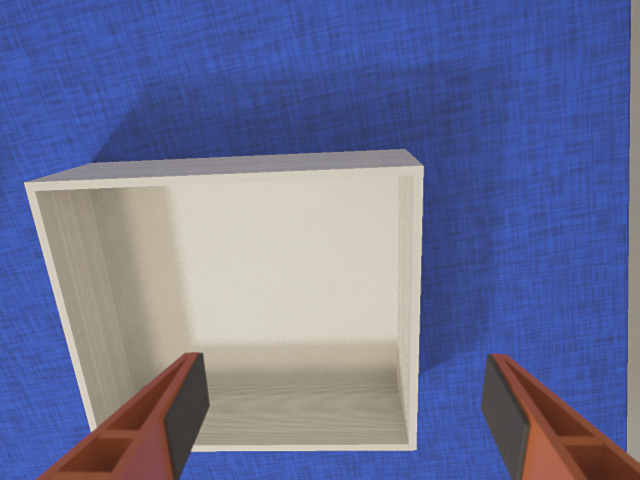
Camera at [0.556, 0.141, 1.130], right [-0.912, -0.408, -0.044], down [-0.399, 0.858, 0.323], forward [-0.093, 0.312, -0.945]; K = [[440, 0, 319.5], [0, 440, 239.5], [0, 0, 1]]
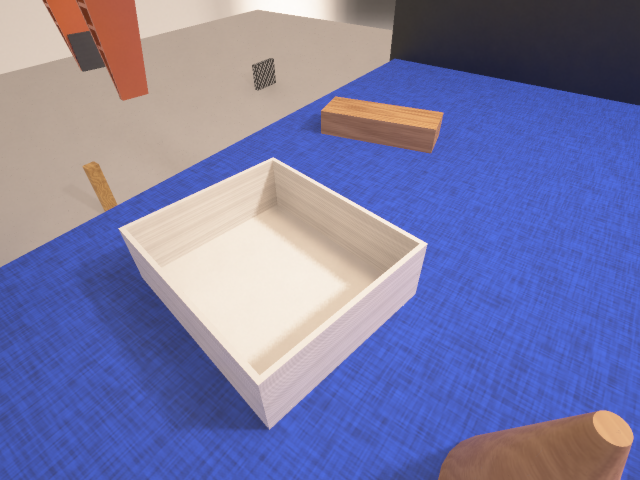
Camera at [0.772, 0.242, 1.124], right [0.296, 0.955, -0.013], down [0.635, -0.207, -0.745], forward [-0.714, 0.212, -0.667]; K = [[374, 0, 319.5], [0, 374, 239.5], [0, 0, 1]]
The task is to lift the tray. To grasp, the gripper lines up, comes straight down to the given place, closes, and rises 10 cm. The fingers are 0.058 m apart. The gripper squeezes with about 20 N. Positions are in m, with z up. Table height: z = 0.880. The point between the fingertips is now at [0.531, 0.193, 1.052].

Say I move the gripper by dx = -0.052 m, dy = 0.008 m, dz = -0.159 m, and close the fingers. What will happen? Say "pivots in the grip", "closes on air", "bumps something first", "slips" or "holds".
holds
